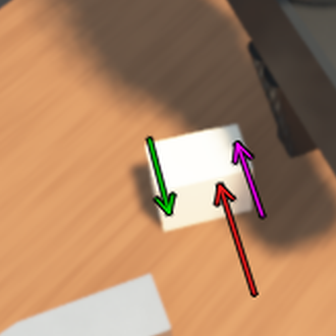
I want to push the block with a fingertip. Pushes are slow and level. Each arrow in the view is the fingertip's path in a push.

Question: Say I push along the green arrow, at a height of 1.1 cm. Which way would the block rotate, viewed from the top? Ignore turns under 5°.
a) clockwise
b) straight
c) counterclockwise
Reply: c
